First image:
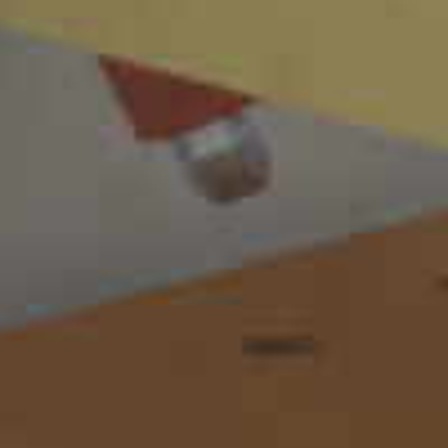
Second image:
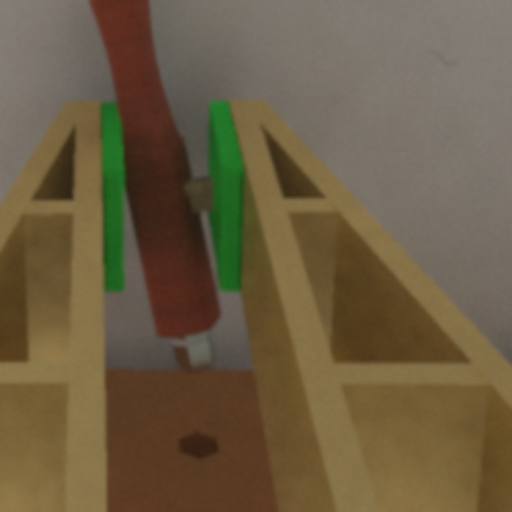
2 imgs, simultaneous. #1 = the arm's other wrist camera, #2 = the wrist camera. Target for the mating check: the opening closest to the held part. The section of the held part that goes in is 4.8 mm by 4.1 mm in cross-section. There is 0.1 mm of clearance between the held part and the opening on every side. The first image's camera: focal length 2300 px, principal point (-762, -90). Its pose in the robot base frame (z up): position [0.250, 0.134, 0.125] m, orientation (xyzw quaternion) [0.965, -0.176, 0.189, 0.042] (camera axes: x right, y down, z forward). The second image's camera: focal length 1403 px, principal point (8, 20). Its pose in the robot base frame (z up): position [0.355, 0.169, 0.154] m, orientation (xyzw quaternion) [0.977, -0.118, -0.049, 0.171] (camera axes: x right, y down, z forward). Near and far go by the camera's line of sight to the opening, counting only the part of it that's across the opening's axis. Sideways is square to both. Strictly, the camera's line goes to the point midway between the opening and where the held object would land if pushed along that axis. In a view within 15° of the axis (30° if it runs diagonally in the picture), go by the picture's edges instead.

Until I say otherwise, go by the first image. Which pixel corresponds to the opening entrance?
(276, 345)

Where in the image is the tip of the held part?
(242, 195)

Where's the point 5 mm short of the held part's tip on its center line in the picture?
(203, 120)

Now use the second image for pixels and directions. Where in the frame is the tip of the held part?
(198, 368)

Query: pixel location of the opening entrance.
(198, 444)

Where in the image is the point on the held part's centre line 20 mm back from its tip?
(161, 195)

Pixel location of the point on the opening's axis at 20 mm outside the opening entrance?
(200, 291)

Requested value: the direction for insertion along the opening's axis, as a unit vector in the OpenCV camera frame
[0.03, 0.94, 0.34]

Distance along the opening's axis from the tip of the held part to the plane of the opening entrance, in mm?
9.1 mm

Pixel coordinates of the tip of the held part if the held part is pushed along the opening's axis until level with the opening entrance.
(197, 436)

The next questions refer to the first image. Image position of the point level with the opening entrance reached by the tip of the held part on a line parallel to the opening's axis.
(256, 340)

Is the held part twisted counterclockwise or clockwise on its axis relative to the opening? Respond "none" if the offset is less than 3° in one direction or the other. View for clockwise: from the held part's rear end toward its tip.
Clockwise

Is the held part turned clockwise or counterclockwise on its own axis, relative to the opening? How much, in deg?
16° clockwise

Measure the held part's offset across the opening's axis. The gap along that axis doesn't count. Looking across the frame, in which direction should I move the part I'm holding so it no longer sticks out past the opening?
To the right.

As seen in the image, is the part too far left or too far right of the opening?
Too far left

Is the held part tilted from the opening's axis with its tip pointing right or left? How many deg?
20° right

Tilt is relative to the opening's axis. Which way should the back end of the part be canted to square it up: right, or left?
It should be canted right.

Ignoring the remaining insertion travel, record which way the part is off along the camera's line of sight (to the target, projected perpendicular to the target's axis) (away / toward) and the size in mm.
Away, 1.1 mm

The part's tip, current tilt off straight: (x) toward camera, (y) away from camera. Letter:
x

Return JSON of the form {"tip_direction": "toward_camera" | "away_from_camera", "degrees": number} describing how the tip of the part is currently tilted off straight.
{"tip_direction": "toward_camera", "degrees": 4}

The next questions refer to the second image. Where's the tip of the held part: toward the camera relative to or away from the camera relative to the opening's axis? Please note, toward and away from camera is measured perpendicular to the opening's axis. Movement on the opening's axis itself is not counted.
Away

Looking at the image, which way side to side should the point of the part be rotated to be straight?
Left

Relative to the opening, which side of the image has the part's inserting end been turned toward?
Right
